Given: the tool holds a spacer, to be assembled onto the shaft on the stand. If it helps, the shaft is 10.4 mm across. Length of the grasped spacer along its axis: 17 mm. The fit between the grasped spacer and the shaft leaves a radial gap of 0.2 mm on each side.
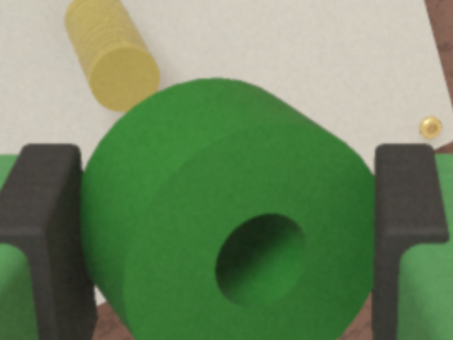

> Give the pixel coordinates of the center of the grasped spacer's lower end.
[199, 201]
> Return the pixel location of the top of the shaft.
[125, 80]
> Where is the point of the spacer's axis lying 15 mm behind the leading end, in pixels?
[254, 253]
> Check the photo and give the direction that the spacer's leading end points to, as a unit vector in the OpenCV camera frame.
[-0.48, -0.31, 0.82]
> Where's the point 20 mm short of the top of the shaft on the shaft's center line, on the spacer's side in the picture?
[154, 139]
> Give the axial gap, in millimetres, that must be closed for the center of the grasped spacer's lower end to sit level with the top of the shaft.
39.8 mm
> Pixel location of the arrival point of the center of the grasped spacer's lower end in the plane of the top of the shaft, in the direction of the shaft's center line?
[132, 70]
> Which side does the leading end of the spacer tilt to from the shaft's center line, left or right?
Left
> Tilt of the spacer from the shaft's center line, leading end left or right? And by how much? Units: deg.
Left, 10°
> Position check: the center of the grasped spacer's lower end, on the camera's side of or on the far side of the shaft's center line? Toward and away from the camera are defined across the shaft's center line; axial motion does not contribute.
Camera's side
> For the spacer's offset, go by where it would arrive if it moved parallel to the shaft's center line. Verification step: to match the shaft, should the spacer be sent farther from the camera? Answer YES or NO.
YES
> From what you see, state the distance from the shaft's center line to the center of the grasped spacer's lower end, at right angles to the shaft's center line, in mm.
1.8 mm
